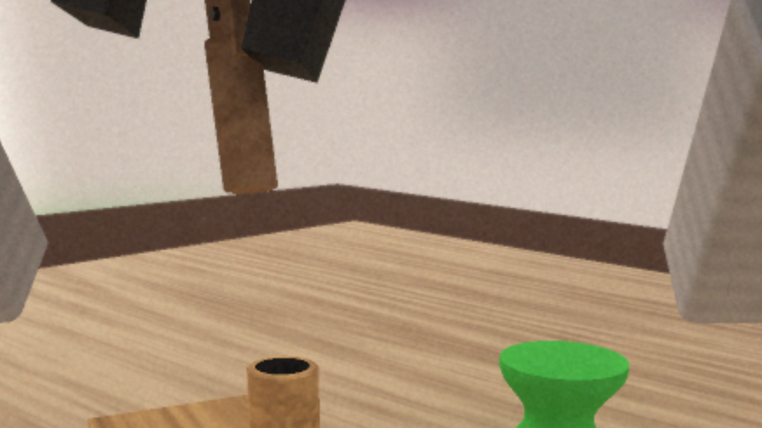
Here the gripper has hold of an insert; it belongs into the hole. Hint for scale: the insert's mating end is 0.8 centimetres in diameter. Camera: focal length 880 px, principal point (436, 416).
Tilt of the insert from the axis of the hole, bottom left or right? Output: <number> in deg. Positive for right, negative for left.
5
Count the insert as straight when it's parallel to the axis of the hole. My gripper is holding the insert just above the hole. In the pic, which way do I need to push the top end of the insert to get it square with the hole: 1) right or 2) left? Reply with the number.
1
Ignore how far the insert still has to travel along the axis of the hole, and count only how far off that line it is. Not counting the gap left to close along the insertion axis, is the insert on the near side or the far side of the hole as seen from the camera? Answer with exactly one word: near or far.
near
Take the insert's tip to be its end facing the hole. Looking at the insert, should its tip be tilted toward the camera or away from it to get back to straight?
away
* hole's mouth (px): (282, 365)
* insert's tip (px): (251, 189)
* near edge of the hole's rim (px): (283, 374)
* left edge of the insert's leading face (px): (223, 191)
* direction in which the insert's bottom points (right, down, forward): [0.10, 0.98, 0.14]
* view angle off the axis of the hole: 72°
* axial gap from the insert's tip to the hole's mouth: 29.7 mm
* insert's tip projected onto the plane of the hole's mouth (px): (260, 379)
